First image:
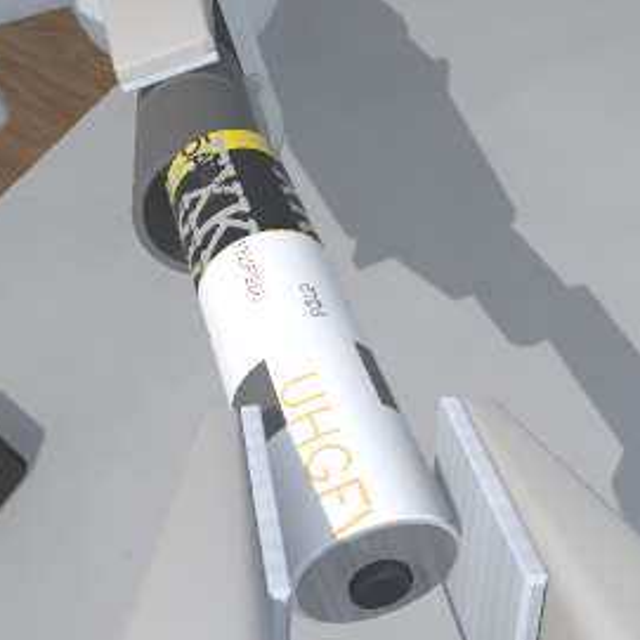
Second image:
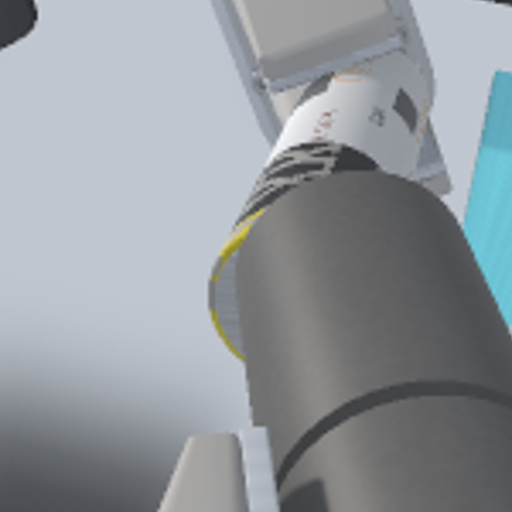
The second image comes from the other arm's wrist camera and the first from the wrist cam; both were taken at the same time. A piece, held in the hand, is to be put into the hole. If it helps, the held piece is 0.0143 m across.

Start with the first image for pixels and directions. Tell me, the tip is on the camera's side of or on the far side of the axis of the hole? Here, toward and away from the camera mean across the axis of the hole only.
Camera's side
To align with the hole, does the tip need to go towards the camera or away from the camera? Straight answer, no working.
Away
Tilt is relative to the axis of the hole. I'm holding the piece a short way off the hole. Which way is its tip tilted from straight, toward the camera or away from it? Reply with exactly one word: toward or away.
toward
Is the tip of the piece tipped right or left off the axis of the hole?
Left
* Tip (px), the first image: x=223, y=176
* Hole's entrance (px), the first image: x=206, y=210
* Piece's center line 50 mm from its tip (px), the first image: x=377, y=576
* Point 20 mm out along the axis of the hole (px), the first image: x=217, y=295
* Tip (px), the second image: x=292, y=306
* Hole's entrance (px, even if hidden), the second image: x=353, y=276
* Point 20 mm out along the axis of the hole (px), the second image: x=319, y=161
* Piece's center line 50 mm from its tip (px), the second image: x=367, y=98
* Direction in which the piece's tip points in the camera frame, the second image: [-0.22, 0.26, -0.94]
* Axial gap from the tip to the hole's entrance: 2.0 mm
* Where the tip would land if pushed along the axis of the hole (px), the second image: x=295, y=321
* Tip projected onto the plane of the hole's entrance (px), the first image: x=222, y=169
